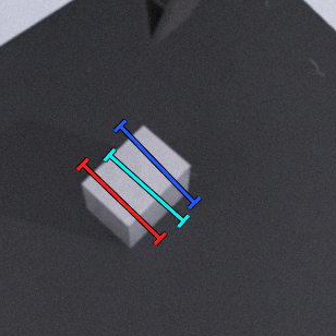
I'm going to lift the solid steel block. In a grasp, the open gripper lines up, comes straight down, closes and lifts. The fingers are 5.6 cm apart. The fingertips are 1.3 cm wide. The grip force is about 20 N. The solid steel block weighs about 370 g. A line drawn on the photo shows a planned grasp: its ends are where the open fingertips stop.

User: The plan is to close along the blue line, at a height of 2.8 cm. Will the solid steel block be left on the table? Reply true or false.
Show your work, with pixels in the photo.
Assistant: Open fingertips: (120, 125) and (194, 202)
Way in: clear.
The fingers overlap it by 0.6 cm from their tips.
Width at the pads: 3.2 cm
Once gripped, the pads press on it head-on.
Weight: about 370 g
Center of mass: (136, 187), 1.3 cm horizontally from the middle of where it's gripped
The pads can hold that.
Answer: false
